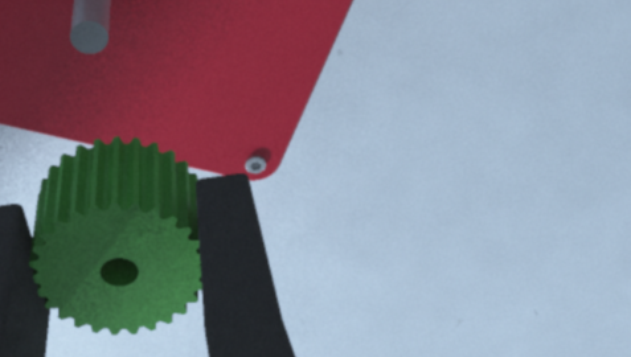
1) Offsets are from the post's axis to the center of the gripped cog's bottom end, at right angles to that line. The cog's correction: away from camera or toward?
Toward the camera.
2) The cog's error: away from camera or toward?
Away from the camera.
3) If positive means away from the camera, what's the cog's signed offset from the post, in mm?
+29.1 mm
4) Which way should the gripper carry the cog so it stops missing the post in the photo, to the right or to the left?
It should carry it to the left.
